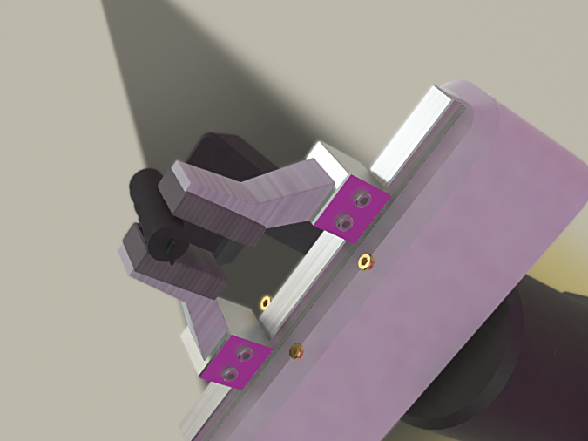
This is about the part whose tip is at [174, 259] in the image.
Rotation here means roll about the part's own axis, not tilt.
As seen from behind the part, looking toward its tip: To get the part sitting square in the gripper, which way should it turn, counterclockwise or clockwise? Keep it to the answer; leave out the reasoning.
Counterclockwise

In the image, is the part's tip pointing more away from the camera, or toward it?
Toward
